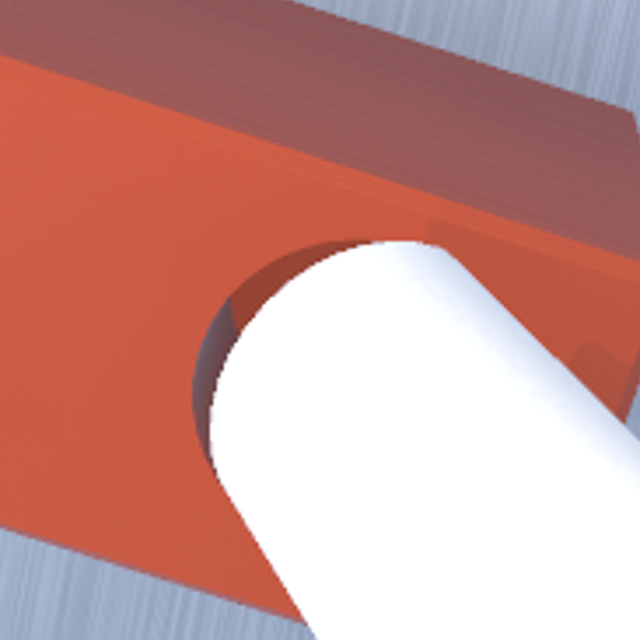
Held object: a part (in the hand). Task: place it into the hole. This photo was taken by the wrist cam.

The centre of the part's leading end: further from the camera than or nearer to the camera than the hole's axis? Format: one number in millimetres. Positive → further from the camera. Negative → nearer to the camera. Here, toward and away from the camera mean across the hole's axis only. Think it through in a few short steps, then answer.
Tip at (360, 387), hole at (359, 400)
Gap along the axis ≈ 14.3 mm
Pushed straight in, it lands at (369, 322)
Its miss has a component of 78.2 px nearer to the camera
Scale that way ≈ 9.11 px/mm
Offset = 78.2 / 9.11 = 8.6 mm
Answer: -8.6
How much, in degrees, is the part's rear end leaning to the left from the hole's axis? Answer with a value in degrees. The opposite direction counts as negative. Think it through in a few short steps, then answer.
Tip at (360, 387)
30 mm back along its center line: (516, 582)
If it were straight, that would be at (334, 569)
The difference has a component of 184.9 px to the right
At about 12.62 px/mm, that's 184.9 / 12.62 = 14.7 mm
Its rear end leans asin(14.7 / 30) = 29° that way, so its tip points to the left
Answer: -29
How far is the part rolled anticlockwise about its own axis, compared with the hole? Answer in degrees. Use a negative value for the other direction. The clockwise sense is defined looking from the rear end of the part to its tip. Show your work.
Across its tip, its midline runs from (248, 418) to (466, 358)
Matched to the hole, that would run from (253, 382) to (459, 393)
So it's rolled about 19° anticlockwise
Answer: +19
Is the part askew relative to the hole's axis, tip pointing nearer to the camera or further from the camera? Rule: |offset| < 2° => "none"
nearer
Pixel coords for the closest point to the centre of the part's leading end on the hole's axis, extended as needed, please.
(349, 471)
